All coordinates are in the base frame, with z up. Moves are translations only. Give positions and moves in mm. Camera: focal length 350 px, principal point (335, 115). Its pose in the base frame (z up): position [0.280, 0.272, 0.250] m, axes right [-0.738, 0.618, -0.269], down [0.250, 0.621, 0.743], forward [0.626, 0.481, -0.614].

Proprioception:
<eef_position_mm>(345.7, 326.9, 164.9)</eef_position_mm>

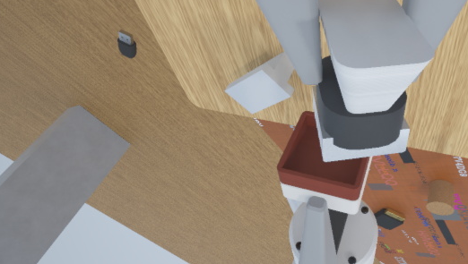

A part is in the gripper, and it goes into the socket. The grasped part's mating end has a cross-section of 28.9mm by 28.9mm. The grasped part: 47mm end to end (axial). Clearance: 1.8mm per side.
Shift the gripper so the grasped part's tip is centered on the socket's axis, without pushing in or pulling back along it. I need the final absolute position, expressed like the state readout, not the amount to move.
(357.3, 318.2, 155.5)
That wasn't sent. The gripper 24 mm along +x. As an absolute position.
(369.7, 326.9, 164.9)
